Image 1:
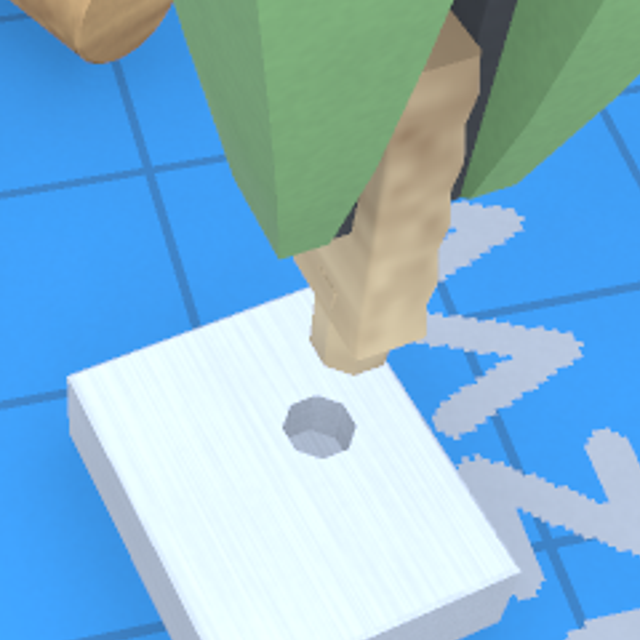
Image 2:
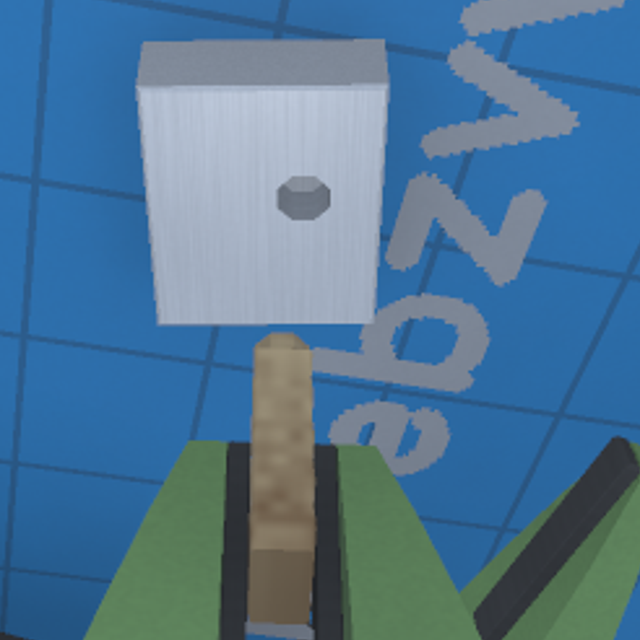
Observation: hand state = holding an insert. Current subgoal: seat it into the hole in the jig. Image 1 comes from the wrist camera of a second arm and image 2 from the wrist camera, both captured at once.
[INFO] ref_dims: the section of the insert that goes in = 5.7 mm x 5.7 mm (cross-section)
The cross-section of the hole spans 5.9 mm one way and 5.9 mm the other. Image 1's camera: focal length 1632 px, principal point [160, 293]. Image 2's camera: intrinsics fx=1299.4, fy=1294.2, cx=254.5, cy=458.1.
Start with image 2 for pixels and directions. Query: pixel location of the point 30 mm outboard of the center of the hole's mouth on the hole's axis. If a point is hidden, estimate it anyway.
[306, 378]

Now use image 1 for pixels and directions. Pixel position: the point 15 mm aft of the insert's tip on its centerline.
[372, 208]

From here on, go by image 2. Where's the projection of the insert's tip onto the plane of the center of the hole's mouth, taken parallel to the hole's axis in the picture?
[281, 234]

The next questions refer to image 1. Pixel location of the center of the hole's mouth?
[319, 426]

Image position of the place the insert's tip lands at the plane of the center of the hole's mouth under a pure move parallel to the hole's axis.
[321, 482]

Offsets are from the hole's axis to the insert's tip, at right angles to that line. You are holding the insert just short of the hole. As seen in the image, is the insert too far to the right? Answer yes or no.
Yes

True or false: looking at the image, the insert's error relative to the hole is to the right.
True

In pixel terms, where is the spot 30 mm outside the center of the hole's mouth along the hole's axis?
[363, 206]

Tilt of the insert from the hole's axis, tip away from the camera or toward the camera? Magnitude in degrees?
toward, 2 degrees

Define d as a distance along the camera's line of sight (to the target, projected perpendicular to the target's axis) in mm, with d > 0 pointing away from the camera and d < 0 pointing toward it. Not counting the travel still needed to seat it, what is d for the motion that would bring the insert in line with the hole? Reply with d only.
5.3

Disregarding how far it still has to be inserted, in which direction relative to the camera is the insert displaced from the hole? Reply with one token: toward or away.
toward

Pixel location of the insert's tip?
[351, 343]

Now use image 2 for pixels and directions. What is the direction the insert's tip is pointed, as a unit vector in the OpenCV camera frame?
[0.02, -0.68, 0.73]

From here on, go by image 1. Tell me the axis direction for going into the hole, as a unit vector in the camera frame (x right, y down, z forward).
[-0.02, 0.59, 0.81]

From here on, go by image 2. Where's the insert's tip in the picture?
[281, 353]

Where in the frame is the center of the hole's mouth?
[303, 198]

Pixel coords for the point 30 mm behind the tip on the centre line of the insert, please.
[280, 569]

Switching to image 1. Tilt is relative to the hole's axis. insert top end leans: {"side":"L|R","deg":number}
{"side":"L","deg":2}

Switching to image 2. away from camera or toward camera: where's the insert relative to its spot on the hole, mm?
away from camera, 4.9 mm

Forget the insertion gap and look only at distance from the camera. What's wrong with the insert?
Too far from the camera.
